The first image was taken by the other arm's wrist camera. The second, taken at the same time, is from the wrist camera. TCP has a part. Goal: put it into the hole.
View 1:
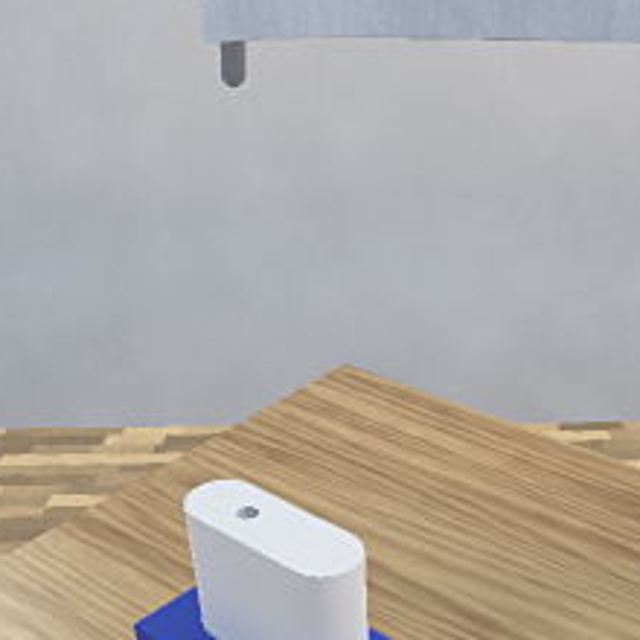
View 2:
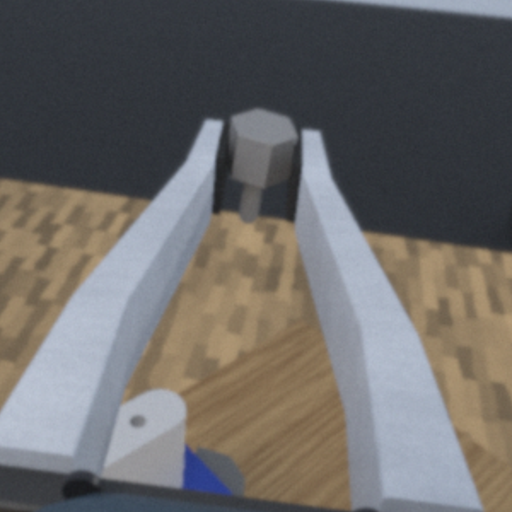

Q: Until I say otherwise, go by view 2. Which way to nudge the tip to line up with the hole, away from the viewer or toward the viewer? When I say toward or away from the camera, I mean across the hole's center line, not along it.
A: Away
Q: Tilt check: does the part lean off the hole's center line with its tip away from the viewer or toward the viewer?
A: Away
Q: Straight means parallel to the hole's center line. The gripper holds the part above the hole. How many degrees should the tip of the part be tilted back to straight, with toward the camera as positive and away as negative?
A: +5°
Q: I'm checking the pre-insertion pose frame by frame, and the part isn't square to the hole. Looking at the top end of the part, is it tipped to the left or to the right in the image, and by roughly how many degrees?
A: To the right, about 4°
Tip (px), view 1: (233,87)
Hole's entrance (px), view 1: (247,512)
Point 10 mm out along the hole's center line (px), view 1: (242,475)
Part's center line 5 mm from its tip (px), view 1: (232,59)
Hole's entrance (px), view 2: (138,421)
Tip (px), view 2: (246,221)
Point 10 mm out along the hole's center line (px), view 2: (138,397)
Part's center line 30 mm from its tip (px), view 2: (264,127)
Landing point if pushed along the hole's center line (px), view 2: (228,442)
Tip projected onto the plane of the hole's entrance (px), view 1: (268,445)
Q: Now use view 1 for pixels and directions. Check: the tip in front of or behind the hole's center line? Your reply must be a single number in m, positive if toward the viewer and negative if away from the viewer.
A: -0.0294
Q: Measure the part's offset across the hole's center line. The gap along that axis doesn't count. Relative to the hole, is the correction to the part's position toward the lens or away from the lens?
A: Toward the lens
